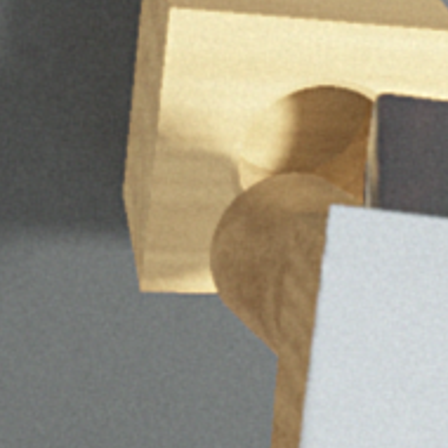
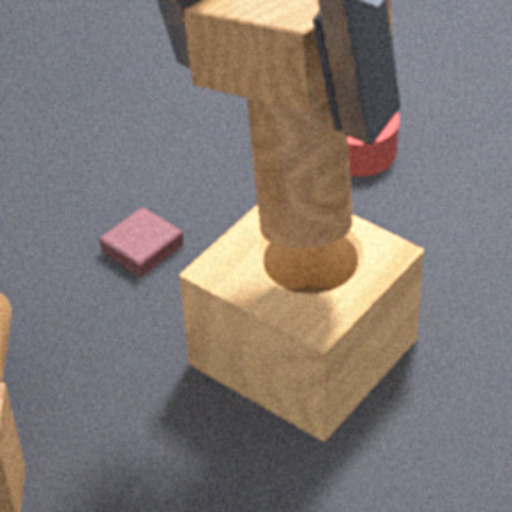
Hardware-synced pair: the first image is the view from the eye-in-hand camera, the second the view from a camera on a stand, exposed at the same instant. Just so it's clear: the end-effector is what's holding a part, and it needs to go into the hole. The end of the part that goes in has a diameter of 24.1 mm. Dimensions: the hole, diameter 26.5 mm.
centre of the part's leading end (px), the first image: (287, 251)
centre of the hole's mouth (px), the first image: (322, 165)
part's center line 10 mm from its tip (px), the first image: (312, 271)
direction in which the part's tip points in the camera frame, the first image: [-0.43, -0.25, 0.87]
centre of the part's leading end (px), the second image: (306, 225)
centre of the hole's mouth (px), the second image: (310, 255)
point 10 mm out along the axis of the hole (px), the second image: (310, 228)
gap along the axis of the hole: 20.7 mm
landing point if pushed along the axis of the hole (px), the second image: (306, 281)
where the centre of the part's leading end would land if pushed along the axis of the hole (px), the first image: (265, 191)
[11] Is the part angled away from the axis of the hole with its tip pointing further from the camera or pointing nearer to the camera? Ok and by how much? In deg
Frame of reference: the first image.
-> 6° further
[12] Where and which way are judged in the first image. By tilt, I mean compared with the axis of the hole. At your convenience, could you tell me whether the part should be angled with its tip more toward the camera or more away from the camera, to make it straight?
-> Toward
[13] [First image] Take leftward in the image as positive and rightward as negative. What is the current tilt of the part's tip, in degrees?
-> 14°
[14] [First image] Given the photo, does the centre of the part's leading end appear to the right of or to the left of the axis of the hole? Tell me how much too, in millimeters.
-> 10.1 mm left
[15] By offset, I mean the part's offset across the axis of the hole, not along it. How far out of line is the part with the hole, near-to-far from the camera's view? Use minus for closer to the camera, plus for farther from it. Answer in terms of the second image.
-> -10.0 mm
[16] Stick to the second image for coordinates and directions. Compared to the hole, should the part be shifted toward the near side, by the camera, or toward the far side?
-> Toward the far side, 10.0 mm.
